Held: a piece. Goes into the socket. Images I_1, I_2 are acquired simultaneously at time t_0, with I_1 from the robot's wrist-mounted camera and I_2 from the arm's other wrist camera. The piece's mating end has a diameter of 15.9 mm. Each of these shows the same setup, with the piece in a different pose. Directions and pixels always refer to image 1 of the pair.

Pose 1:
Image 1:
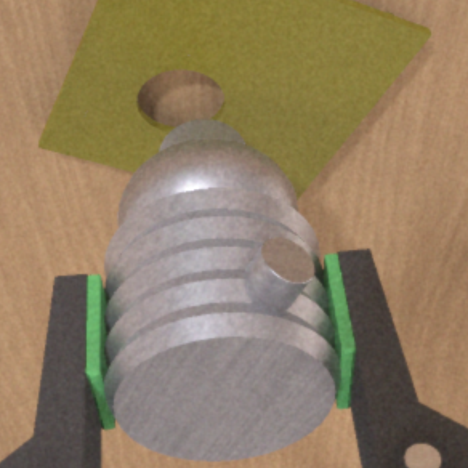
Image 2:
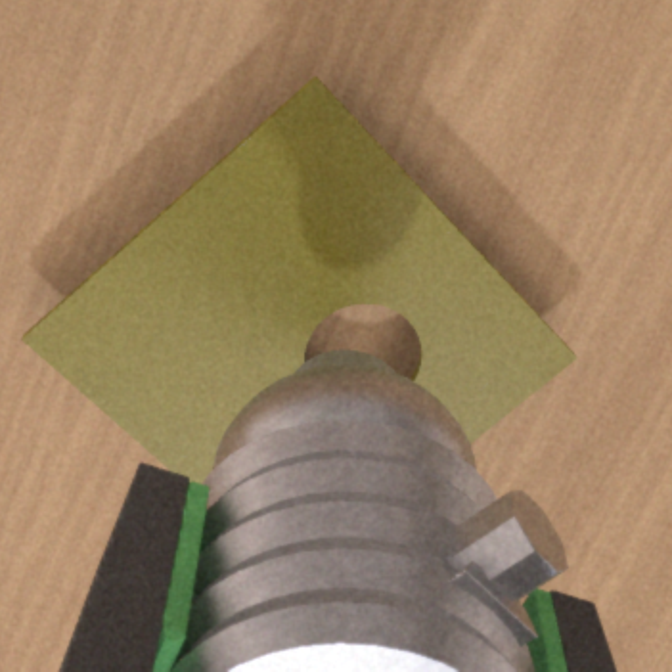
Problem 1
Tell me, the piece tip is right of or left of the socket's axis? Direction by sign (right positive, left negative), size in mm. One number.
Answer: 3.7

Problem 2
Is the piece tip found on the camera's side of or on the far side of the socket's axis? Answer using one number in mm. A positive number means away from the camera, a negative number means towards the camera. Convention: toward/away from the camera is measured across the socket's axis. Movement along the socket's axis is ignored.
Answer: -0.6

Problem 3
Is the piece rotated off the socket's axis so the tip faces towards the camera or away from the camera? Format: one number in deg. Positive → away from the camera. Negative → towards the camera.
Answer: 7.2

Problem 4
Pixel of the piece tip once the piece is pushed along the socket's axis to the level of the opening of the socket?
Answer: (200, 100)

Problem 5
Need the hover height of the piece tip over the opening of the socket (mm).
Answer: 12.8

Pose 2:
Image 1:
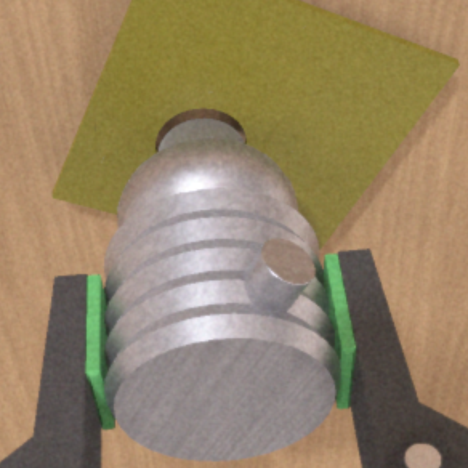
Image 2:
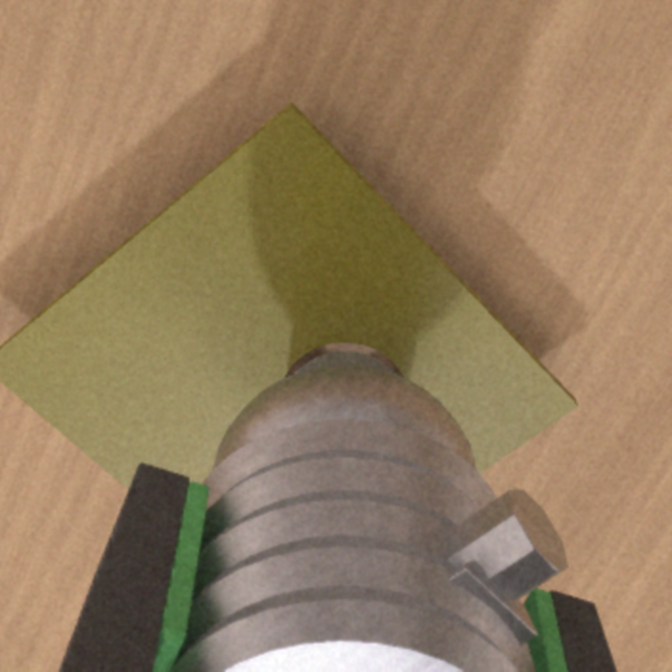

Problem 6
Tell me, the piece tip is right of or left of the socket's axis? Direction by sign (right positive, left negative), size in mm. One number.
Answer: 0.0

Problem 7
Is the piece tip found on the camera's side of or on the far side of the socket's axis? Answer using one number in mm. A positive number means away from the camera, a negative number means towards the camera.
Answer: 0.4

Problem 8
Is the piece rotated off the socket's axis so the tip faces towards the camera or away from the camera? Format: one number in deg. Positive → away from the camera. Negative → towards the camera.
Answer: 0.1

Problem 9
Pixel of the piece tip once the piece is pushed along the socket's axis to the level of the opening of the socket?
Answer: (201, 146)

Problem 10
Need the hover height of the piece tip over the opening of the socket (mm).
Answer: 1.3

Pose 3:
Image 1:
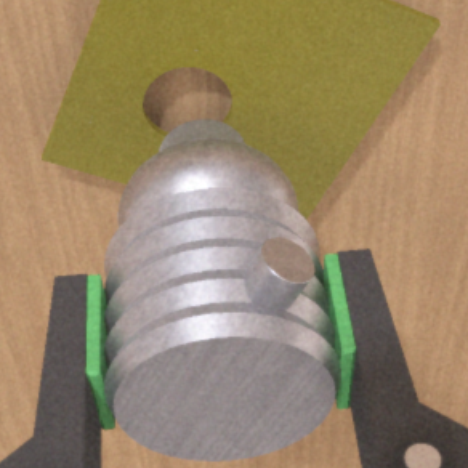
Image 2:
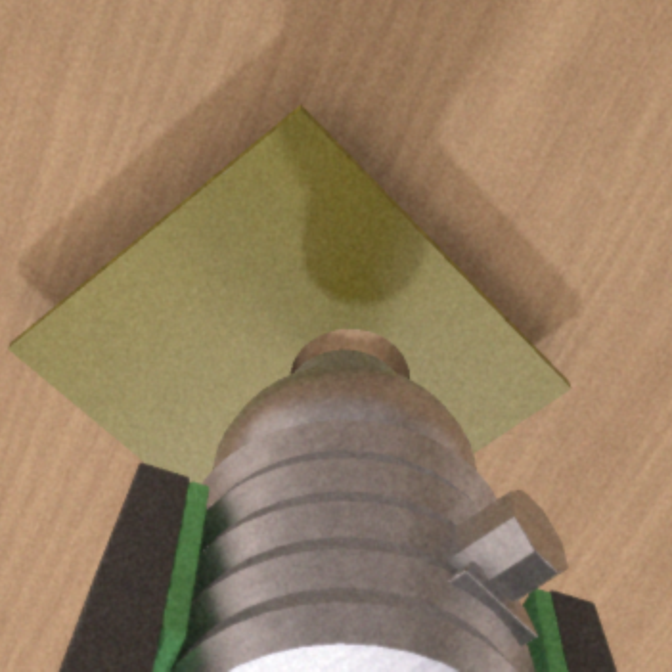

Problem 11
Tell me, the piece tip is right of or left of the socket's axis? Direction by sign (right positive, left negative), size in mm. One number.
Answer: 2.1

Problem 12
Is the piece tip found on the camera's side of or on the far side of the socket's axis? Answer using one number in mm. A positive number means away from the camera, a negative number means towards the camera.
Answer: 3.3

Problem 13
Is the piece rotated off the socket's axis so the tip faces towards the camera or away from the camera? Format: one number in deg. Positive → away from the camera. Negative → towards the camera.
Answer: -1.6

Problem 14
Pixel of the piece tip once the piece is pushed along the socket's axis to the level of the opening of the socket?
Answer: (200, 119)

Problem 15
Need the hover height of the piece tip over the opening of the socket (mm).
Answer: 9.4
